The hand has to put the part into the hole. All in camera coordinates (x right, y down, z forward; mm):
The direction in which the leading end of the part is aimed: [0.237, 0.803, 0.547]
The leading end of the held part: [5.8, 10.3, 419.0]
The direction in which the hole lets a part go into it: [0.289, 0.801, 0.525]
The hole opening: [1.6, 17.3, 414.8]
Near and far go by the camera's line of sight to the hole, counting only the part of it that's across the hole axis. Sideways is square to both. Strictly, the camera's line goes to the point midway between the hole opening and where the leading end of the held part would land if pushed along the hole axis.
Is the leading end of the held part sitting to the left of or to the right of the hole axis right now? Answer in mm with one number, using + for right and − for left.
+6.4
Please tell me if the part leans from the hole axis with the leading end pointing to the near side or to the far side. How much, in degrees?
far side, 2°
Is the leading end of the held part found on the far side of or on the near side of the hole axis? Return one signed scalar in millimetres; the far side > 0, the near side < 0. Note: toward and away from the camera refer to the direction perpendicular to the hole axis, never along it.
+6.3
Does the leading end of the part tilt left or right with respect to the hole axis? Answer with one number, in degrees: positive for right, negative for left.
-3
